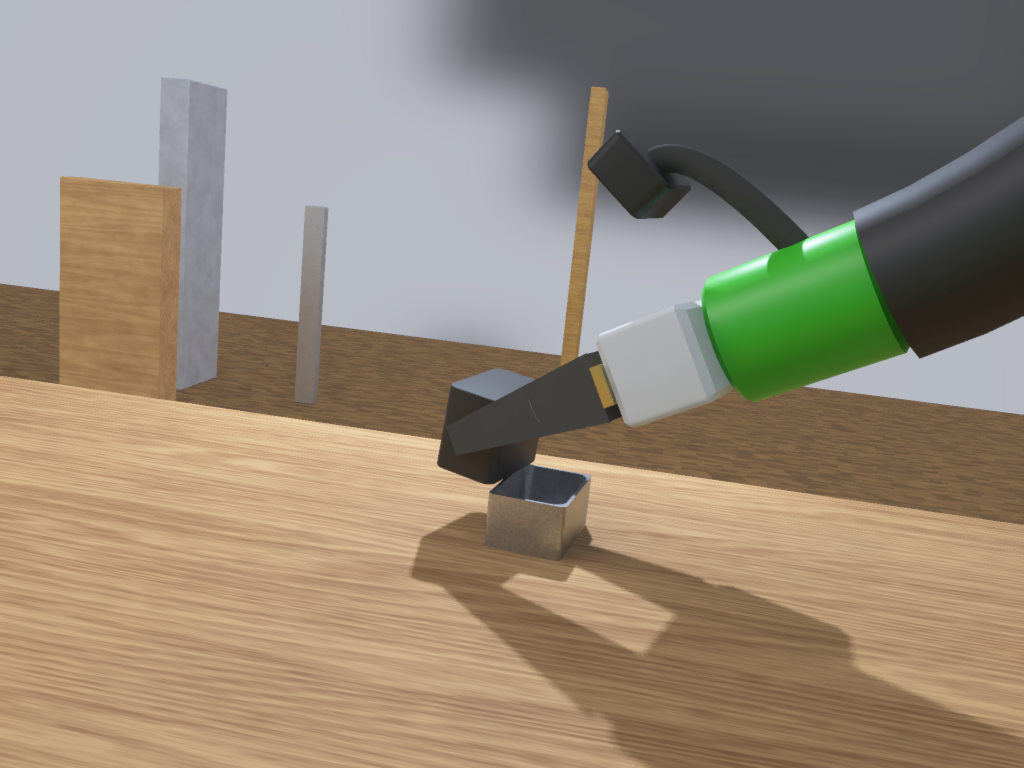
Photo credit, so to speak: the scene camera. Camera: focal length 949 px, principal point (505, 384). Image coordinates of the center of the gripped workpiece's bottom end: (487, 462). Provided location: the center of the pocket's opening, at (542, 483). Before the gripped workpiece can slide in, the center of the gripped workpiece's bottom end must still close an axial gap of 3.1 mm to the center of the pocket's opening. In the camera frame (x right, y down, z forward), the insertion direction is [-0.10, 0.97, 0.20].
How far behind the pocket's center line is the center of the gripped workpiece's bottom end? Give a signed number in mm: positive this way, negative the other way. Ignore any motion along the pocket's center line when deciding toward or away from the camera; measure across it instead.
19

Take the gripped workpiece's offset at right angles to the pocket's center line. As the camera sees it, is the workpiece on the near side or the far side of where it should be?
the far side

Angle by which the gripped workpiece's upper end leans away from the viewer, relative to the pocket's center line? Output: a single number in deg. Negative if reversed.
-5

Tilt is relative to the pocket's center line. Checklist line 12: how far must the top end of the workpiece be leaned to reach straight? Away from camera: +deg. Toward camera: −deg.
5°

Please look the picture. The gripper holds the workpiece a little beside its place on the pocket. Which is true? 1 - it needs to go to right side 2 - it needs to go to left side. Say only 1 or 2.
1

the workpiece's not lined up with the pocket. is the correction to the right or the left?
to the right

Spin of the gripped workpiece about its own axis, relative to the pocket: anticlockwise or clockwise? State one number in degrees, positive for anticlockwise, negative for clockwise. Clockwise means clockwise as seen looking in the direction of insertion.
-10

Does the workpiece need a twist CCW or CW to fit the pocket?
It needs a 10° twist CCW.

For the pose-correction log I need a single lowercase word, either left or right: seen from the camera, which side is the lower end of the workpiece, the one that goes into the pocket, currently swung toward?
left

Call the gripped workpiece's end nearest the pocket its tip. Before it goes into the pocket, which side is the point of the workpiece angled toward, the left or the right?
It's angled toward the left.

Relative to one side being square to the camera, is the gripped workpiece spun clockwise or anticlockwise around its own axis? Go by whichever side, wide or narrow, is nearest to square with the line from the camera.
clockwise

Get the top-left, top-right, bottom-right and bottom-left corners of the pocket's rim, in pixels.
(491, 492), (524, 463), (588, 475), (563, 506)

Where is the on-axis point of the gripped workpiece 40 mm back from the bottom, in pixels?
(499, 395)

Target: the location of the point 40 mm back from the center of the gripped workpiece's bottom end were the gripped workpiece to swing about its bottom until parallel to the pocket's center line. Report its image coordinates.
(493, 393)

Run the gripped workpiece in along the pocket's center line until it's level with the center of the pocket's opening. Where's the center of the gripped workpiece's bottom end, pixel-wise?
(486, 467)
